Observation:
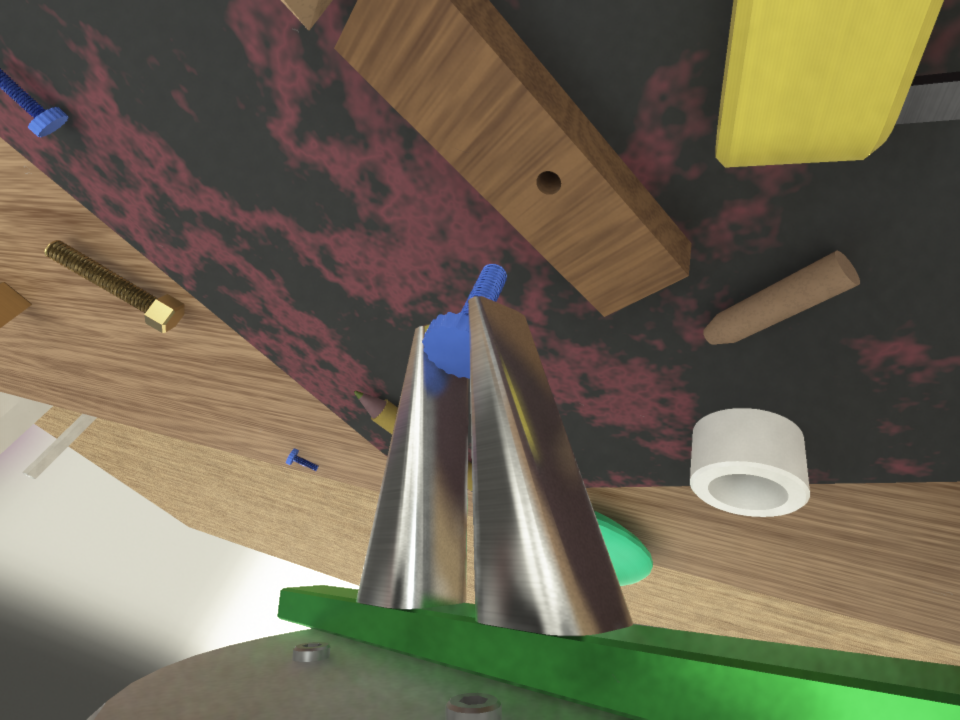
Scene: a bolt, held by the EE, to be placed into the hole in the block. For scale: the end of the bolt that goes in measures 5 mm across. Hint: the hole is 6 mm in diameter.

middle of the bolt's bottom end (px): (494, 273)
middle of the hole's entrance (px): (548, 183)
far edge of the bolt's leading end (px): (490, 282)
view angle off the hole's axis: 31°
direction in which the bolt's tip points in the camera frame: [0.31, -0.71, 0.63]
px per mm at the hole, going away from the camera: 3.9
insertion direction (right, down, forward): [0.32, -0.73, 0.60]
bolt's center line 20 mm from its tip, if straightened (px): (458, 349)
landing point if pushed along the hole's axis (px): (540, 178)

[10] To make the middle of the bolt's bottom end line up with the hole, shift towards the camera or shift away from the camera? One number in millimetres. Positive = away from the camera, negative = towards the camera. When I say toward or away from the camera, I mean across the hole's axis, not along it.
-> 0.2

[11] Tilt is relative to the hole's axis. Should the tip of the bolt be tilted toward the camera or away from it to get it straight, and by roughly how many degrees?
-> Toward the camera, 2°

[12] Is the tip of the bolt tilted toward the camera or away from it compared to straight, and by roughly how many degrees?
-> Away from the camera, 2°
